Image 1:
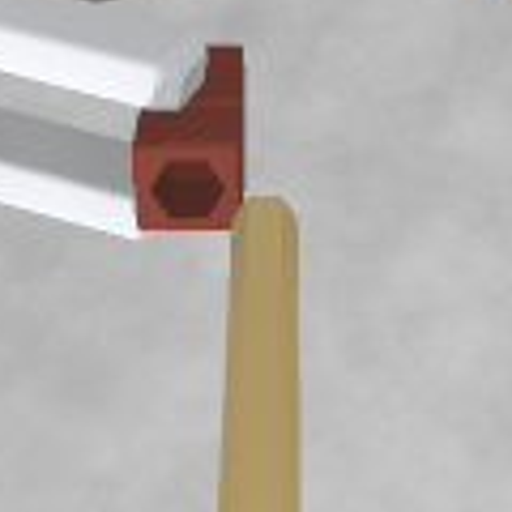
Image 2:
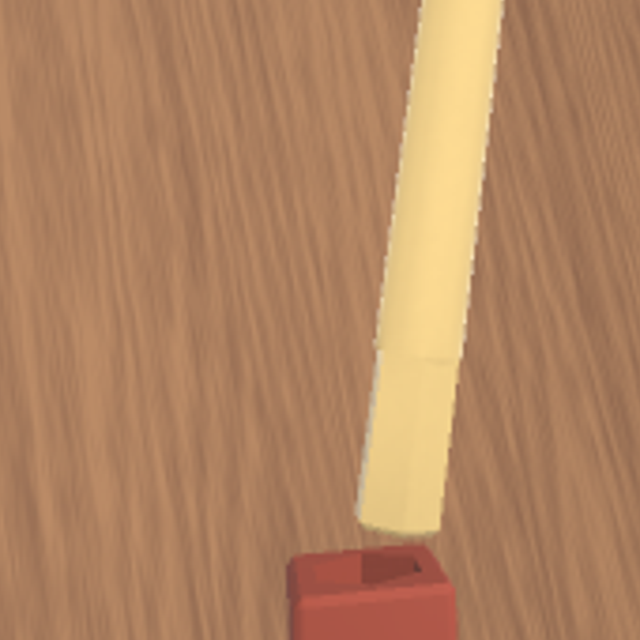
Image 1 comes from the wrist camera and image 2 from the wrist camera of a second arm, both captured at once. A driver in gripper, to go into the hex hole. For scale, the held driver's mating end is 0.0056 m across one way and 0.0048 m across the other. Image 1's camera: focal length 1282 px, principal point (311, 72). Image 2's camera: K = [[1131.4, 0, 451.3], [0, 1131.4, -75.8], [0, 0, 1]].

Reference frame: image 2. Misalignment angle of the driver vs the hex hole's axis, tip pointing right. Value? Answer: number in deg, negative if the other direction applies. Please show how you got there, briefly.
Tip at (395, 527)
30 mm back along its center line: (457, 41)
If it were straight, that would be at (382, 37)
The difference has a component of 75.1 px right
At about 14.73 px/mm, that's 75.1 / 14.73 = 5.1 mm
Its tail end leans asin(5.1 / 30) = 10° that way, so its tip points left
Answer: -10
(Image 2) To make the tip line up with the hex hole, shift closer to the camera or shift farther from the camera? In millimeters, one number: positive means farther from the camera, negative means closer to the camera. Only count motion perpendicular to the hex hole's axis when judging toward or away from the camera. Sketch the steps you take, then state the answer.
Image 2: tip at (395, 527), hex hole at (366, 568)
Image 1: tip at (264, 216), hex hole at (187, 189)
Let g be the gap along the axis, d the offset away from image 2's camera, and s the offset to the right in image 2
s ≈ 1.7 mm
In image 2 it looks 2.1 mm out along the axis: 0.97 g + 0.24 d = 2.1
In image 1 it looks 6.8 mm across the axis (right is positive): 1.0 d + 0.02 s = 6.8
Solving: g = 0.5 mm, d = 6.8 mm
Answer: -6.8
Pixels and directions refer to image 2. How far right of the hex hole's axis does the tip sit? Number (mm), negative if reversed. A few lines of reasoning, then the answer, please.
Tip at (395, 527), hex hole at (366, 568)
Gap along the axis ≈ 0.5 mm
Pushed straight in, it lands at (396, 535)
Its miss has a component of 30.0 px right
Scale that way ≈ 17.42 px/mm
Offset = 30.0 / 17.42 = 1.7 mm
Answer: 1.7
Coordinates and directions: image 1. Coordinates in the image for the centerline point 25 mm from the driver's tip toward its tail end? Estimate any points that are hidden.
(260, 446)
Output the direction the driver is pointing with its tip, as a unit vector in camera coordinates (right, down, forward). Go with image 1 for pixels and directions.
[-0.02, -0.54, 0.84]
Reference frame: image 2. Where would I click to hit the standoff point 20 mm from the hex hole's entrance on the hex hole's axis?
(358, 193)
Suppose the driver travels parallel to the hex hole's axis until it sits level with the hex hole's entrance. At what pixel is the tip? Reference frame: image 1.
(264, 213)
